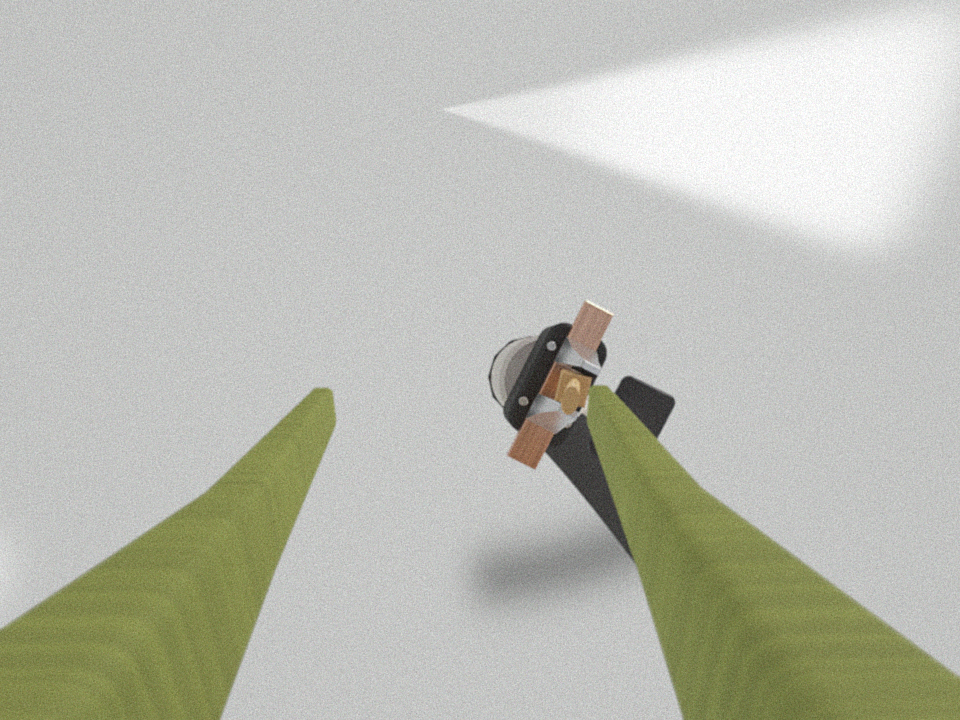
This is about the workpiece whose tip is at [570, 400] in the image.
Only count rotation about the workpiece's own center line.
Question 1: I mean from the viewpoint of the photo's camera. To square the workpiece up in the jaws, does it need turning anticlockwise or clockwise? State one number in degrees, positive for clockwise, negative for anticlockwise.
13
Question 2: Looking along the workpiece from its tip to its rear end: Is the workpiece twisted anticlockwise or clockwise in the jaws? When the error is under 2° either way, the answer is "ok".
anticlockwise
